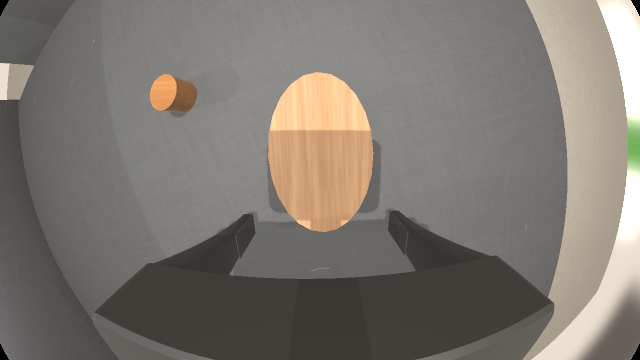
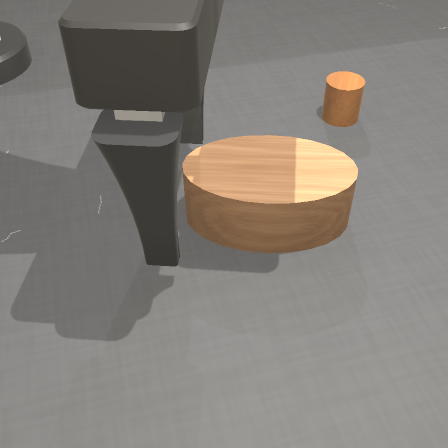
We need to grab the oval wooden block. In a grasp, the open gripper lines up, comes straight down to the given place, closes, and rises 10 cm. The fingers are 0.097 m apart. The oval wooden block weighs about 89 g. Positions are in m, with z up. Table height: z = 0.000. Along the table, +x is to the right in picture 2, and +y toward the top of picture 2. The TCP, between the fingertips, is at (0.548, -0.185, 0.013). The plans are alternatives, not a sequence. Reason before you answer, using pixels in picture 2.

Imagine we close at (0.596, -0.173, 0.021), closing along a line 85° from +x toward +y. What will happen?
Open fingertips: (261, 228) and (267, 122)
Their height above the table: 0.021 m
Way in: clear.
The fingers overlap it by 0.014 m from their tips.
Width at the pads: 0.058 m
Once gripped, the pads press on it head-on.
Weight: about 89 g
Center of mass: (267, 192), 0.003 m horizontally from the middle of where it's gripped
The pads can hold that.
Answer: It's held firmly, and lifts cleanly.

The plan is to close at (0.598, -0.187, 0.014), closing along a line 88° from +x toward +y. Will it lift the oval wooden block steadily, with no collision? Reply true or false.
Open fingertips: (270, 257) and (266, 143)
Their height above the table: 0.014 m
Way in: clear.
The fingers overlap it by 0.021 m from their tips.
Width at the pads: 0.058 m
Once gripped, the pads press on it head-on.
Weight: about 89 g
Center of mass: (267, 192), 0.000 m horizontally from the middle of where it's gripped
The pads can hold that.
Answer: true
